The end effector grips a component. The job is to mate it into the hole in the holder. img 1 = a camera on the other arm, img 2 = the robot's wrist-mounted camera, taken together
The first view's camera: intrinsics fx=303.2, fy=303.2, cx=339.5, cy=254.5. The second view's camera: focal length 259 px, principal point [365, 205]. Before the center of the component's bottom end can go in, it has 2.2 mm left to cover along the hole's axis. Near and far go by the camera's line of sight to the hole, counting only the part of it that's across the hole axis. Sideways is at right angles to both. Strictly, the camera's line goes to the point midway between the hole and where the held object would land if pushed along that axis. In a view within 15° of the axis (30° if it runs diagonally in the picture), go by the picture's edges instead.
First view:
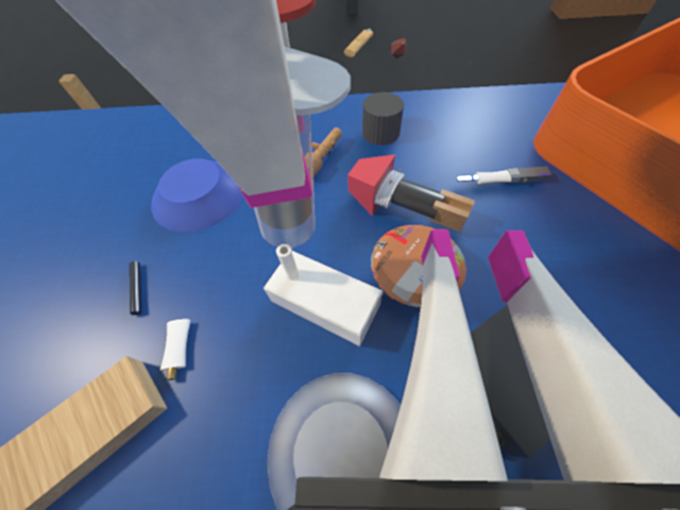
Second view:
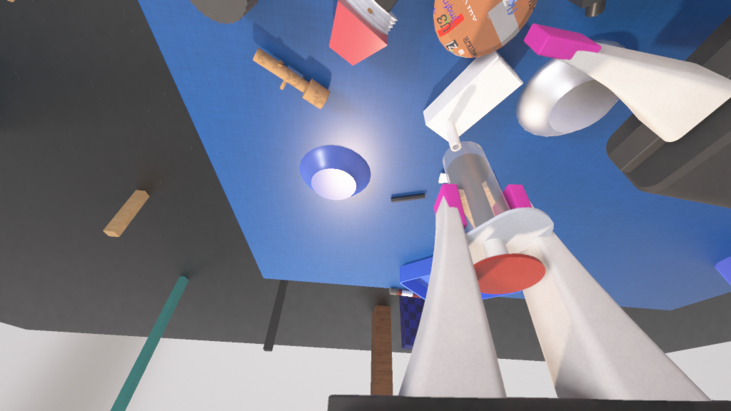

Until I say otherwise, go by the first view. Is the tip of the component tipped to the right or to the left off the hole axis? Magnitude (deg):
left, 5°

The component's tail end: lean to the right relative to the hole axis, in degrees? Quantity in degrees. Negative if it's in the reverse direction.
5

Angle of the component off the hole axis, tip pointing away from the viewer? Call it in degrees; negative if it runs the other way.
0

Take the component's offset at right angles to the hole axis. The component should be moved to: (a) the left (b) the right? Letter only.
a

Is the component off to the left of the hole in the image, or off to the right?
It's off to the right.

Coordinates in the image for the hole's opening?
[283, 250]

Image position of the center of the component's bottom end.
[291, 246]

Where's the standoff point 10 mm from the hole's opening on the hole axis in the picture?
[279, 238]

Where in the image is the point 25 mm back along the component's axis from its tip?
[285, 209]

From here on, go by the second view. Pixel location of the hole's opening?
[456, 147]

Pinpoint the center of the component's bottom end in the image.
[457, 144]

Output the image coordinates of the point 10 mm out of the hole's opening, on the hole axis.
[459, 157]

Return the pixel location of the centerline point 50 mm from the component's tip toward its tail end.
[477, 199]

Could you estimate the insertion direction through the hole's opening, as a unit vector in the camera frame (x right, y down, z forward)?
[0.03, -0.77, 0.63]

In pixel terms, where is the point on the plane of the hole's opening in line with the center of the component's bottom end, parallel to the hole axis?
[457, 142]

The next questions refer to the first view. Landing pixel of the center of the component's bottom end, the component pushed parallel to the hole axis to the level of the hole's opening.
[292, 248]

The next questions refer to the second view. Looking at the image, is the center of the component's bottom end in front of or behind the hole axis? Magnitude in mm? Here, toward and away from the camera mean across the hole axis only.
in front, 3.7 mm

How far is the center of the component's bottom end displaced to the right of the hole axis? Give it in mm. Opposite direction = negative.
1.6

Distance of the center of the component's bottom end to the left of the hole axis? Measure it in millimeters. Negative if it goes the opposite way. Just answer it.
-1.6
